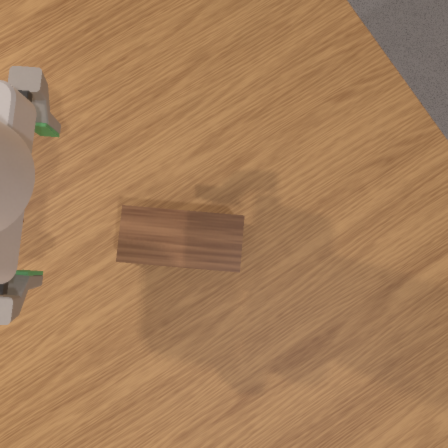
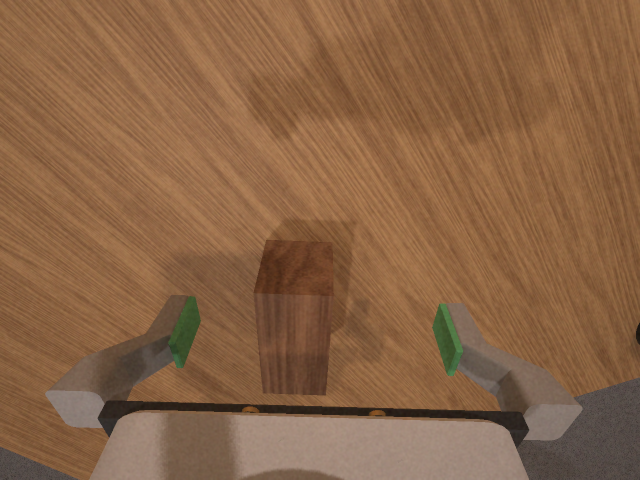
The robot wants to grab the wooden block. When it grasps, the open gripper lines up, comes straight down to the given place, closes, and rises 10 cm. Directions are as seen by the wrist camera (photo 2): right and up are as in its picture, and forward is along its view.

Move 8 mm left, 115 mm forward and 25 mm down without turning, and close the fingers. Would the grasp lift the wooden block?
Yes.
